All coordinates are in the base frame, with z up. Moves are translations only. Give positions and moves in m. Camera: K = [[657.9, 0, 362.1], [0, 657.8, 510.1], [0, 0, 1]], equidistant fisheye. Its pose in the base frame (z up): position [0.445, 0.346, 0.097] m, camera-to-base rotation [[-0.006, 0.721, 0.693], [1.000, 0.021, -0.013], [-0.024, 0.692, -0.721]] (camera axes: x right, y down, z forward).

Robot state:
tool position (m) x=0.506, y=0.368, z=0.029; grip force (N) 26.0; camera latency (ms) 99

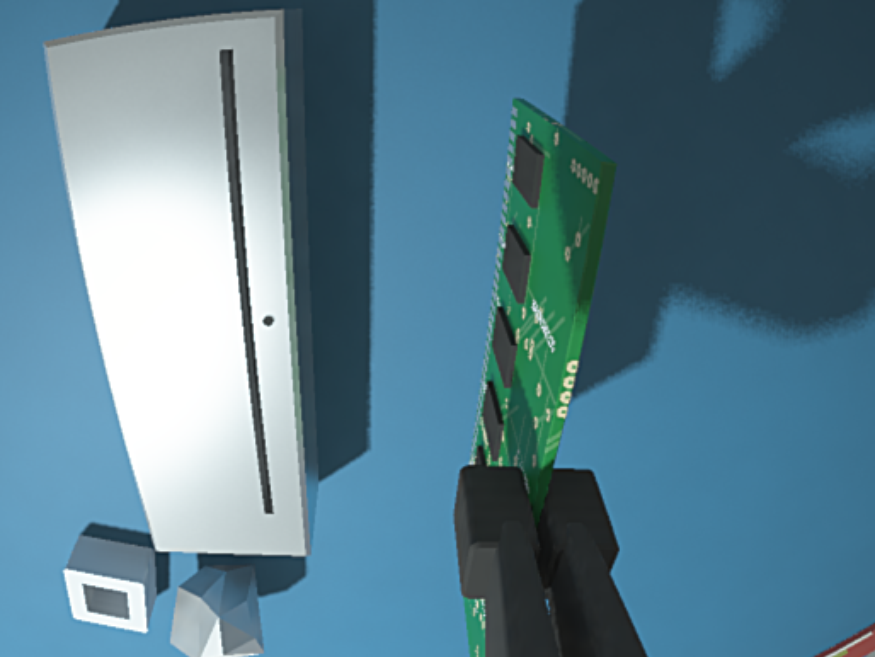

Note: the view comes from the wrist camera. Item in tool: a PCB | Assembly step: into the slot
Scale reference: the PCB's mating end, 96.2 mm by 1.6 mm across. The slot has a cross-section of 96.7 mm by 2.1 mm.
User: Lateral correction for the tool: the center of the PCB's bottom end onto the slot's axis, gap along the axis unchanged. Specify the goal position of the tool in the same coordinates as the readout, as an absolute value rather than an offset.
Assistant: x=0.499, y=0.324, z=0.029
